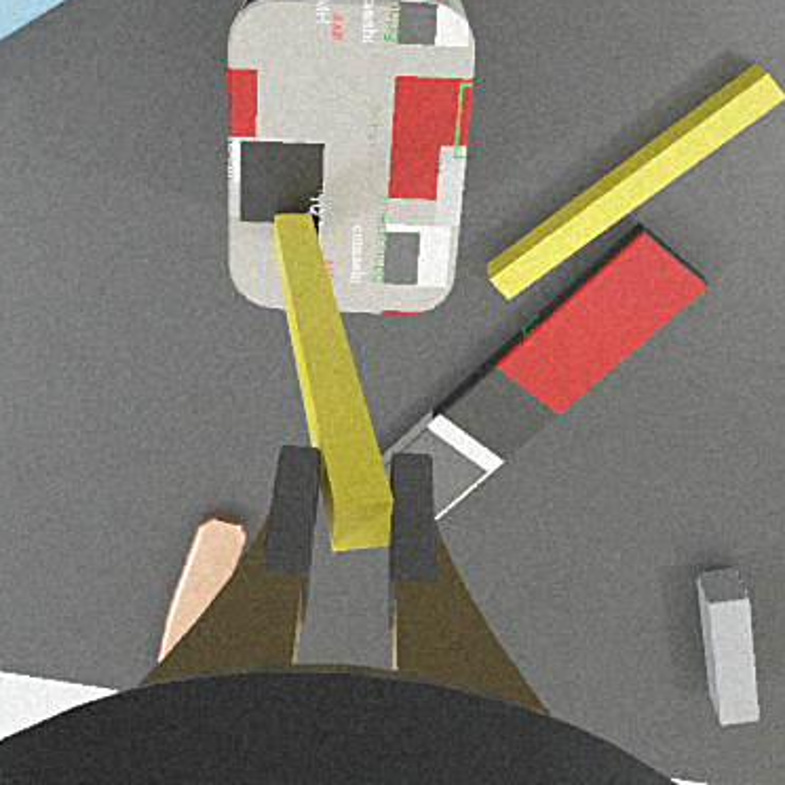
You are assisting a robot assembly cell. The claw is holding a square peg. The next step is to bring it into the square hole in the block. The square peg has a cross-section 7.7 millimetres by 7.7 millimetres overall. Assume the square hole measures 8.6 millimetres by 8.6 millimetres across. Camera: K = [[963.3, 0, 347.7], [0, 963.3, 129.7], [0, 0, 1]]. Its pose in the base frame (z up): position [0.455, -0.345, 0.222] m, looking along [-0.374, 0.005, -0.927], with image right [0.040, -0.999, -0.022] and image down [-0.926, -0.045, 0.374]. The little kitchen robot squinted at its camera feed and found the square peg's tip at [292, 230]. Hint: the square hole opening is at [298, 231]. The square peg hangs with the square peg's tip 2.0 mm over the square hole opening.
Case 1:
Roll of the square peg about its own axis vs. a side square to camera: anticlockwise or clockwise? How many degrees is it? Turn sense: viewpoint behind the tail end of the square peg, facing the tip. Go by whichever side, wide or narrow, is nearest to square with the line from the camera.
13 deg clockwise
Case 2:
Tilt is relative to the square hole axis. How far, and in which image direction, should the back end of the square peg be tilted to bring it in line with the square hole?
11° to the left
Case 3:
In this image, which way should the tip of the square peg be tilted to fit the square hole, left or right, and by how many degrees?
Right, 11 degrees
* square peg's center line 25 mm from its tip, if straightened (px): [282, 294]
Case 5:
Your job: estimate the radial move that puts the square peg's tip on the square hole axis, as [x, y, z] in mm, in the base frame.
[-1.1, -1.2, 0.0]
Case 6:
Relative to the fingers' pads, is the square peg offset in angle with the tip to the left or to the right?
left
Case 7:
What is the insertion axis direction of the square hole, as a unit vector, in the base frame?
[0.00, 0.00, -1.00]
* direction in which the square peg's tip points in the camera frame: [-0.16, -0.37, 0.91]
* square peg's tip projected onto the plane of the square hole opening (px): [292, 226]
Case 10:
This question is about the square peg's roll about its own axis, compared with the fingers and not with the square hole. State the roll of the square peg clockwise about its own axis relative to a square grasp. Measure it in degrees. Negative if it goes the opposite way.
0
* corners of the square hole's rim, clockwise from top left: [278, 212], [319, 213], [318, 249], [278, 248]
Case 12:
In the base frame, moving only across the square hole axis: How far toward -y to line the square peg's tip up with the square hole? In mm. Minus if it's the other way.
1.2
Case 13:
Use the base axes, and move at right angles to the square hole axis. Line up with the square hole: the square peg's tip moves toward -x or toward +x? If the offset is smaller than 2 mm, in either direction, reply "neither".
neither
